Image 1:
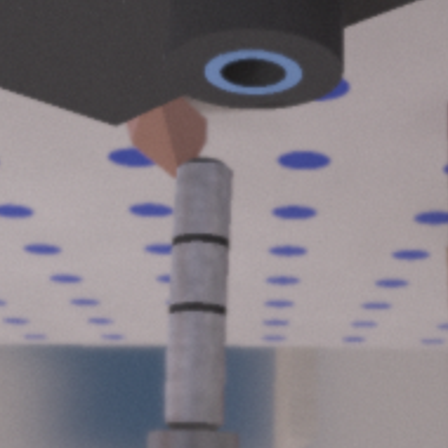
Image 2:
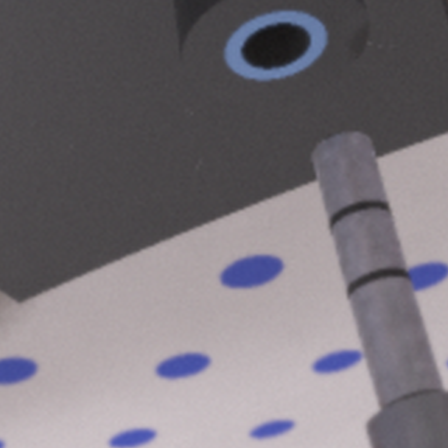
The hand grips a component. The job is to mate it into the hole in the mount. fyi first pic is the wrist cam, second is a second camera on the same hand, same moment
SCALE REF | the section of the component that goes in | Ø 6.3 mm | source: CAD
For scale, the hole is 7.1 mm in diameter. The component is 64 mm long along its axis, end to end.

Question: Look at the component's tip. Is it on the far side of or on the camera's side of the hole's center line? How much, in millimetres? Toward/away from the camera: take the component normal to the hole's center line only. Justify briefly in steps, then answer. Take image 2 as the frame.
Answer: Image 2: tip at (340, 142), hole at (276, 46)
Image 1: tip at (205, 163), hole at (253, 73)
Let g be the gap along the axis, d the offset away from image 2's camera, and s the offset to the right in image 2
s ≈ 4.2 mm
In image 2 it looks 11.2 mm out along the axis: 0.78 g + 0.63 d - 0.02 s = 11.2
In image 1 it looks -4.9 mm across the axis (right is positive): -0.81 d + 0.58 s = -4.9
Solving: g = 7.2 mm, d = 9.1 mm
=> Far side, 9.1 mm
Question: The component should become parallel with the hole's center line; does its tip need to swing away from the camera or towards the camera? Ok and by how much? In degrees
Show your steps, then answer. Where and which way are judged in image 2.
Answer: If it were straight, the component would be seen about 57° from end-on
It's seen about 58° from end-on
Its rear end leans 58 - 57 = 1° away from the camera, so its tip points towards the camera
=> Away, 1°
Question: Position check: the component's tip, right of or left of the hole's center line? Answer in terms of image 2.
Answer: Right
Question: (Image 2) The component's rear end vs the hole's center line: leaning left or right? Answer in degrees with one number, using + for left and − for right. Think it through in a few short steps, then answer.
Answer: Tip at (340, 142)
30 mm back along its center line: (416, 413)
If it were straight, that would be at (413, 411)
The difference has a component of 2.5 px right
At about 10.8 px/mm, that's 2.5 / 10.8 = 0.2 mm
Its rear end leans asin(0.2 / 30) = 0° that way
=> 0
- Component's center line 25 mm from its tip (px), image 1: (195, 386)
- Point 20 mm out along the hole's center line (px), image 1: (245, 253)
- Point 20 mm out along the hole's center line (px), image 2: (313, 216)
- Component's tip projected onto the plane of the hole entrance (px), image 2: (326, 87)
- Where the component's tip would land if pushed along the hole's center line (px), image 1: (208, 105)
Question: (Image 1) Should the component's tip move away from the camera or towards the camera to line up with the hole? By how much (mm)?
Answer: Towards, 8.7 mm
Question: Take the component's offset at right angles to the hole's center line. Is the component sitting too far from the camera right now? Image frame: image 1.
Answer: Yes
